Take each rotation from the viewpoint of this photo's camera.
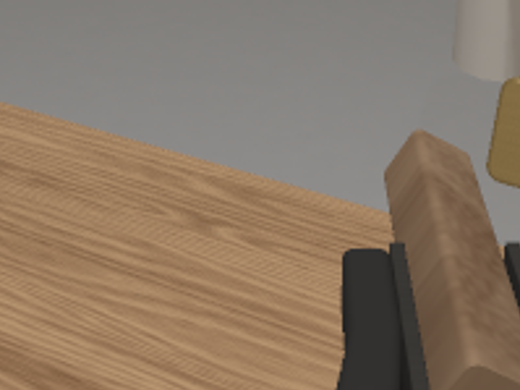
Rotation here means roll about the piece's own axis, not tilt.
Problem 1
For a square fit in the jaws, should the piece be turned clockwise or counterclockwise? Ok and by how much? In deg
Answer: 30° counterclockwise
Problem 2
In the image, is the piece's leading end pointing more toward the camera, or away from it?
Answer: Away
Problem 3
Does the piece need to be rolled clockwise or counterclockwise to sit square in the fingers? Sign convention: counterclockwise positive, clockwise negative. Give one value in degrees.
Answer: 30
